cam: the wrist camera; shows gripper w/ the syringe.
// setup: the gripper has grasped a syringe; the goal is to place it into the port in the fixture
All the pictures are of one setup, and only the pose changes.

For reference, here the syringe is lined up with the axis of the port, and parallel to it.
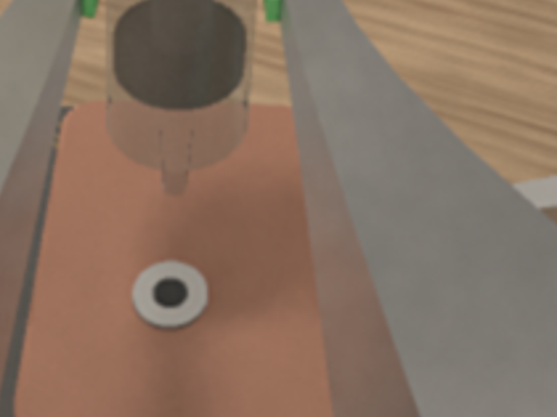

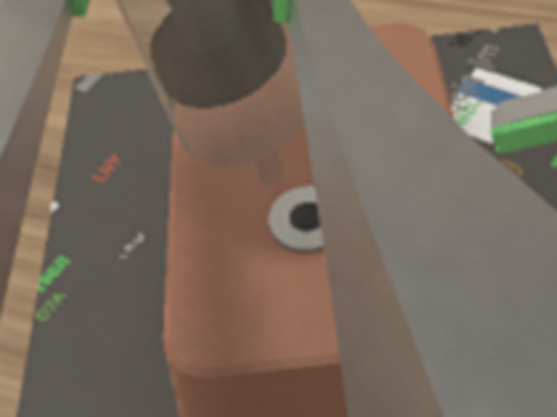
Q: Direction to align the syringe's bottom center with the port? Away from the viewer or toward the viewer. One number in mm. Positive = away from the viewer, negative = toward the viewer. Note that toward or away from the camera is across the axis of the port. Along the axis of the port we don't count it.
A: -0.5
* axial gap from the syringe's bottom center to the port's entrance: 10.3 mm

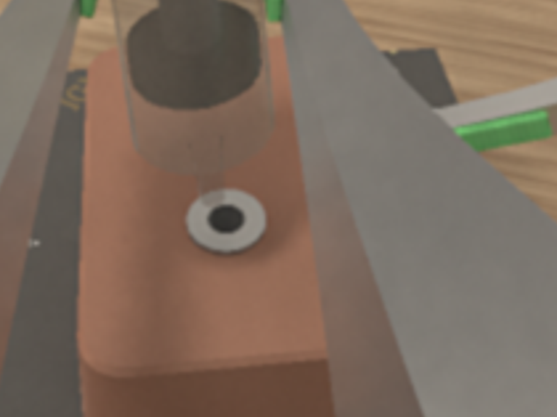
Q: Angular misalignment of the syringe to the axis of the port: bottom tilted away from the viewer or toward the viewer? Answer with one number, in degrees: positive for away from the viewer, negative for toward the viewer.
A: -2.7
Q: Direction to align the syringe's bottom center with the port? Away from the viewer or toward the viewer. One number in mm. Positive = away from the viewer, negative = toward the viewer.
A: 1.9
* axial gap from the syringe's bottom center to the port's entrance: 6.8 mm
